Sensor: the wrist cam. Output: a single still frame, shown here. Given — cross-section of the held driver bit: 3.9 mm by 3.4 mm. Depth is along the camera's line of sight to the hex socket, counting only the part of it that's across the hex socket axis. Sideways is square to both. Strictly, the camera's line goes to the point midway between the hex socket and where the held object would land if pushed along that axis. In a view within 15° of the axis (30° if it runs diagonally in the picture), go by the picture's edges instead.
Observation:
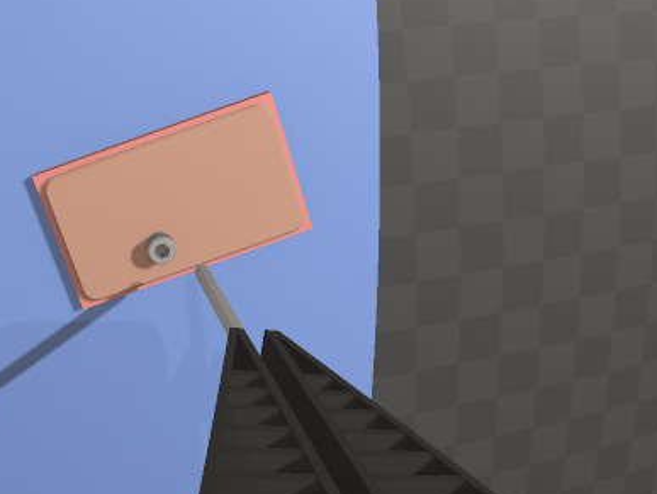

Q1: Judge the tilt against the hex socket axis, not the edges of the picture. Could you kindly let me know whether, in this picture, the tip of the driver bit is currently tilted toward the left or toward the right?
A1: The tip is tilted toward the left.

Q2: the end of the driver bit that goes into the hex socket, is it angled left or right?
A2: left

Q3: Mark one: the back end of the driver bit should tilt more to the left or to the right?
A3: left

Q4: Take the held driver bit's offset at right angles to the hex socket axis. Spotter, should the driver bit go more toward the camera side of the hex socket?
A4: Yes

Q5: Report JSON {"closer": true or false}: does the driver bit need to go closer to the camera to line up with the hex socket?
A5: {"closer": true}

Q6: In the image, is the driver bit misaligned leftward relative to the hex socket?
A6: No

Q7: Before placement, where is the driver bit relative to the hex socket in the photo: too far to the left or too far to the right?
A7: It's too far to the right.
